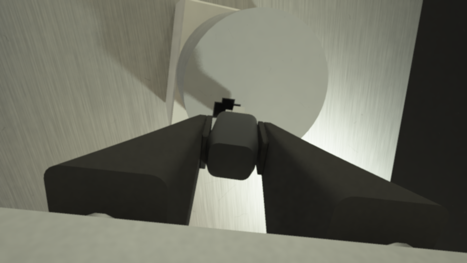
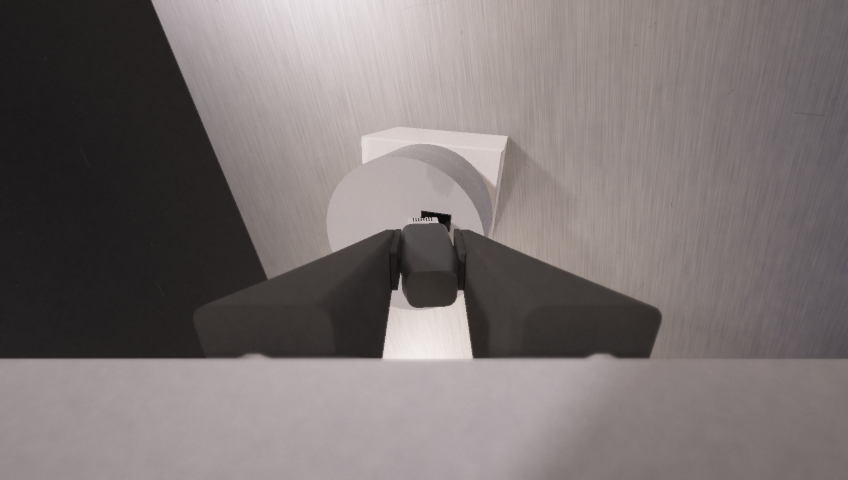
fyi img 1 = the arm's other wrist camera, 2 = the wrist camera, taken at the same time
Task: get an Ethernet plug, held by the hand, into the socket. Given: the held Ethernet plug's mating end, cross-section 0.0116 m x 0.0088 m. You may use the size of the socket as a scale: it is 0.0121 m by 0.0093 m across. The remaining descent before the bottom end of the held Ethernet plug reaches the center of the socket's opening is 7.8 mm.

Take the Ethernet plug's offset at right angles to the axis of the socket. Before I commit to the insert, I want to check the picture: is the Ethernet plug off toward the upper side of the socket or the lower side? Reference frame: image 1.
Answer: It's off toward the lower side in the picture.
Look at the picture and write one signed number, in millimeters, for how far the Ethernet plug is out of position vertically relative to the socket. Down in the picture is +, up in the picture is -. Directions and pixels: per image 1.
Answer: +1 mm
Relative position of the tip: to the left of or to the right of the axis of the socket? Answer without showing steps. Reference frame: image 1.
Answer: right
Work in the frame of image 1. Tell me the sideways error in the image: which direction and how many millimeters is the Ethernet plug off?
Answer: Right, 3 mm
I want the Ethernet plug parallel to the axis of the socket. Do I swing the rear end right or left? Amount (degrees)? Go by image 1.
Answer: right, 19°
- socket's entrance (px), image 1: (226, 111)
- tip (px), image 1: (237, 118)
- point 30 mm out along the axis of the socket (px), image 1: (245, 133)
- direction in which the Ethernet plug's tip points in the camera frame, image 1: [0.06, -0.33, 0.94]
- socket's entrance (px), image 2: (435, 221)
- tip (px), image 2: (422, 225)
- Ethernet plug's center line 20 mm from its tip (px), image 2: (425, 246)
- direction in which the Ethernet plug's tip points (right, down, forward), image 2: [-0.07, -0.42, 0.91]
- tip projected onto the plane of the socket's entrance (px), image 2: (427, 218)
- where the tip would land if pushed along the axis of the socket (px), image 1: (233, 113)
